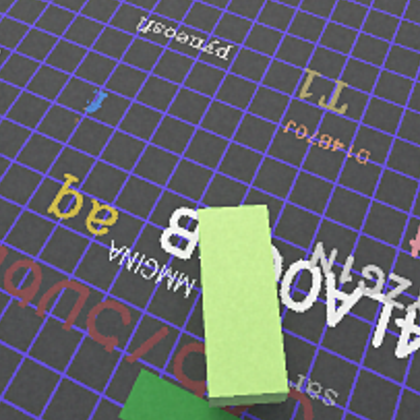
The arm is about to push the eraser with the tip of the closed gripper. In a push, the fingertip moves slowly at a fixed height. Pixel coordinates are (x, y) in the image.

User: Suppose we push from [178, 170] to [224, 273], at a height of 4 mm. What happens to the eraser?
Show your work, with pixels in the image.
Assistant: In the image, it goes mostly down.
The center of mass is at [239, 300].
The push's line passes through the center of mass.
Pushing down, through the center of mass, slides it with almost no turn.
Answer: It slides along with almost no turn.
